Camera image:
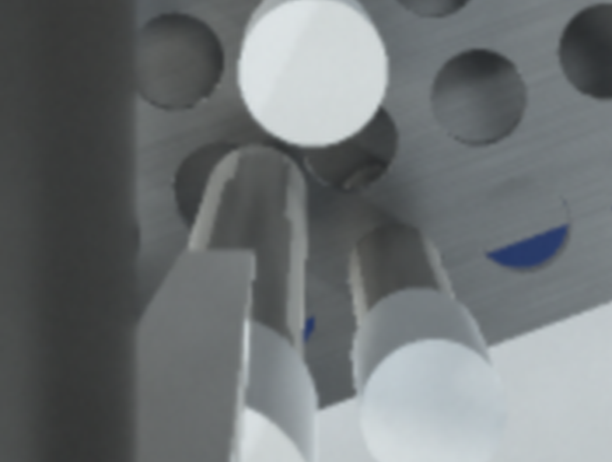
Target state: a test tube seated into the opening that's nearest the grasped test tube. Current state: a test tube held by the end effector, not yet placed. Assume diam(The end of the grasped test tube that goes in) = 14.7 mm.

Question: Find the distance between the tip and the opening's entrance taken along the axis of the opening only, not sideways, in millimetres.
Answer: 11 mm

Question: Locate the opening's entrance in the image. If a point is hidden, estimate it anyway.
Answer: (221, 190)

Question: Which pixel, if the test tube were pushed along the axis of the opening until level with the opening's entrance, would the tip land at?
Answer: (258, 169)

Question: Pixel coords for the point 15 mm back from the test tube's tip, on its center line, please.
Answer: (250, 231)

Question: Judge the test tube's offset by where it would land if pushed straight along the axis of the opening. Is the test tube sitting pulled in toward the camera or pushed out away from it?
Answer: Pulled in toward the camera, 4 mm.

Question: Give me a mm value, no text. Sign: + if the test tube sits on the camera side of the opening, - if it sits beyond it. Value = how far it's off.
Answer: 4

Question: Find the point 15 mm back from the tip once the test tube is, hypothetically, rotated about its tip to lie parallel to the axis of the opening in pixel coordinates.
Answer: (254, 231)

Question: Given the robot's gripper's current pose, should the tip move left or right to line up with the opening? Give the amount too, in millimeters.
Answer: Left, 5 mm

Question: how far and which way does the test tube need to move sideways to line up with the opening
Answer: 5 mm left

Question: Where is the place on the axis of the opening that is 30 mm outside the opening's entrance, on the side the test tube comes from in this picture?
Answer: (208, 268)

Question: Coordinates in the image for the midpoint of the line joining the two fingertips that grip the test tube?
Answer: (219, 381)

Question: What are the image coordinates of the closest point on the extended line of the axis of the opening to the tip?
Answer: (216, 216)

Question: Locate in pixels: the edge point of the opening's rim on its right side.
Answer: (269, 196)

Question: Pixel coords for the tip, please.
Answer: (256, 193)

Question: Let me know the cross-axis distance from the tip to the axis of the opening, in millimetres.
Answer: 7 mm
